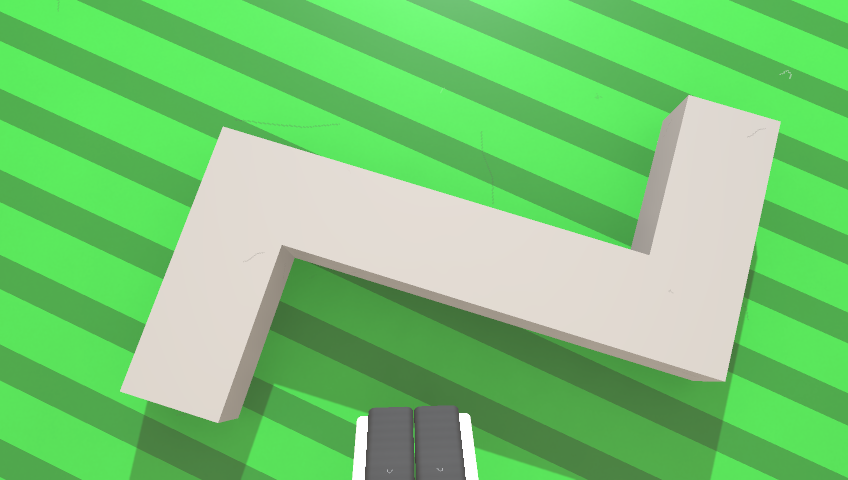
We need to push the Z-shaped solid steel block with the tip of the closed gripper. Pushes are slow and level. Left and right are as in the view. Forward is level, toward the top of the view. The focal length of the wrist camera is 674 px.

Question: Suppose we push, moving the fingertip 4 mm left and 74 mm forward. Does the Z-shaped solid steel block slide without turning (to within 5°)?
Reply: No
